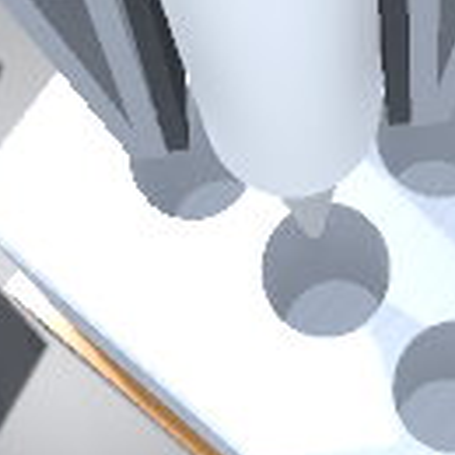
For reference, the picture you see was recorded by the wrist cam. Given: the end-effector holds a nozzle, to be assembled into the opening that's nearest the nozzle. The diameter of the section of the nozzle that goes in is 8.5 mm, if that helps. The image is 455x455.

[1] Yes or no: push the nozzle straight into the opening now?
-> Yes. It's lined up and straight, so push it straight in.
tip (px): (314, 227)
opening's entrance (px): (325, 270)
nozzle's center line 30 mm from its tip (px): (276, 18)
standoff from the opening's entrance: 6.5 mm
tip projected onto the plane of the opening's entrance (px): (319, 257)
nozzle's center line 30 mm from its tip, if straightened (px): (276, 14)
